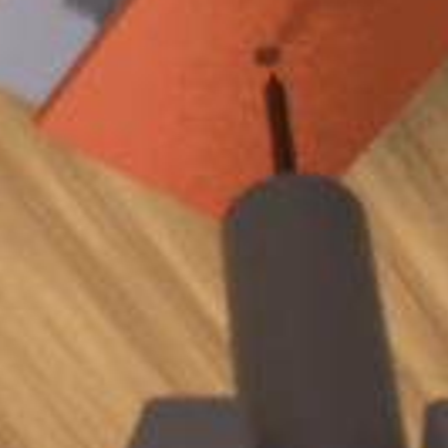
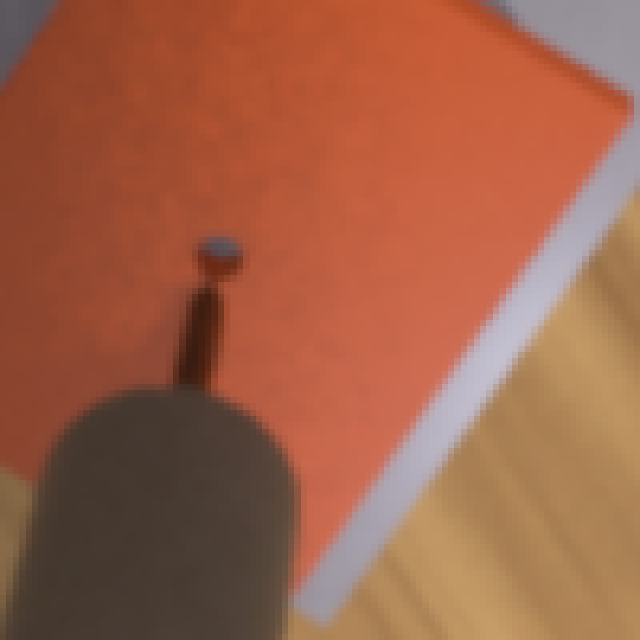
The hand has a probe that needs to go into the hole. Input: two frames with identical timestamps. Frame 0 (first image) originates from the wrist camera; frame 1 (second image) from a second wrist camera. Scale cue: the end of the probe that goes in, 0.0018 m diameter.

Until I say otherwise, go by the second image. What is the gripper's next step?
It's lined up and straight, so slide it straight in.
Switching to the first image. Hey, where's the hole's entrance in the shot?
(267, 55)
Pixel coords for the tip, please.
(272, 72)
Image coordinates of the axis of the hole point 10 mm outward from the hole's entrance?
(278, 131)
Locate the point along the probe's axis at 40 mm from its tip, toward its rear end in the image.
(321, 433)
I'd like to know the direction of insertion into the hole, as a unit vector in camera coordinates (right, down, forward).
[-0.03, -0.63, 0.77]
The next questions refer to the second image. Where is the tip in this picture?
(212, 282)
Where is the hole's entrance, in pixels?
(219, 258)
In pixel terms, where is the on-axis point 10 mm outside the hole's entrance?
(198, 364)
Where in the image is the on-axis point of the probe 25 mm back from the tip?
(154, 579)
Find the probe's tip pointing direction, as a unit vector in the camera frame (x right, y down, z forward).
[0.03, -0.22, 0.97]
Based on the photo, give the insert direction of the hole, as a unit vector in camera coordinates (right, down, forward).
[0.03, -0.22, 0.97]
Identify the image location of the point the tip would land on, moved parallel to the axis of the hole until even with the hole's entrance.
(216, 258)
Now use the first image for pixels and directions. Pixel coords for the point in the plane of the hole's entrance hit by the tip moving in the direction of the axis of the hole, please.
(269, 55)
